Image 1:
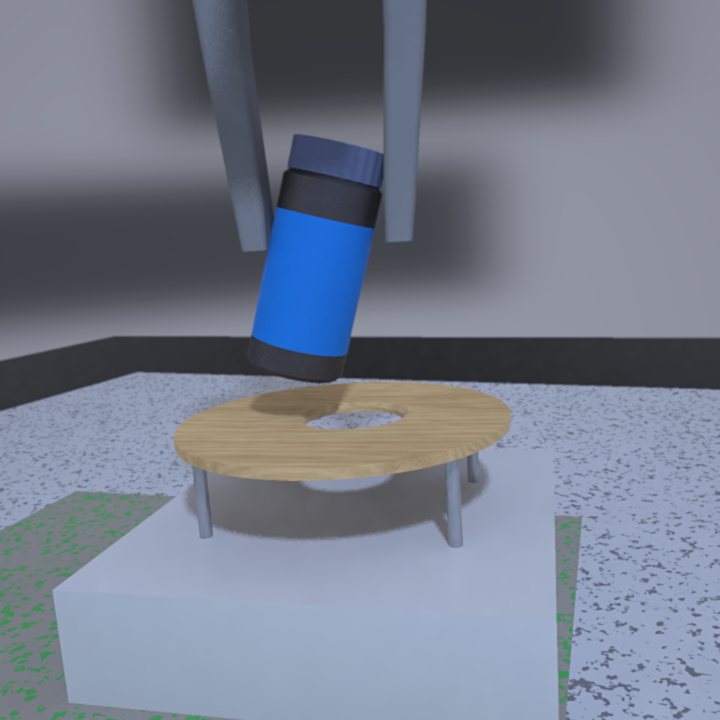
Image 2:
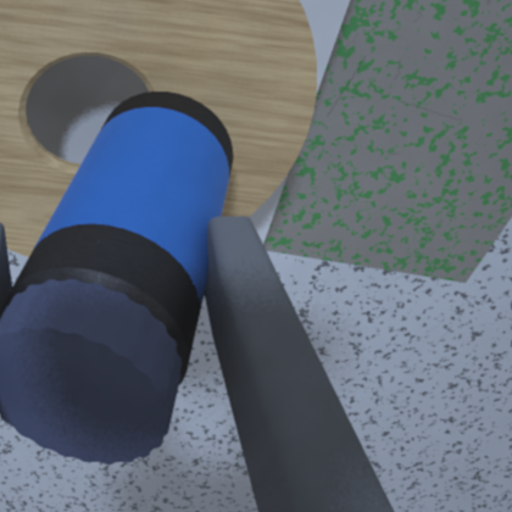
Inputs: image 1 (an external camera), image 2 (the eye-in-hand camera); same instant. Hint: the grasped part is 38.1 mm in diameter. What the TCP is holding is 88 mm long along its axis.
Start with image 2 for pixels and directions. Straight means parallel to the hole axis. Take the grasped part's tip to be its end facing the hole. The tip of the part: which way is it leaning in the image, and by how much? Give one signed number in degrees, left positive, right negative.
-16°
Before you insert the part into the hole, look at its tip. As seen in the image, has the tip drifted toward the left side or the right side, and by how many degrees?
The right side, 16 degrees
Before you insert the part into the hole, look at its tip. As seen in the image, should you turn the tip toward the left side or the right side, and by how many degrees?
The left side, 16 degrees
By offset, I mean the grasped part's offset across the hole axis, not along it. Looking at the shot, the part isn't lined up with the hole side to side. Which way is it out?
Right
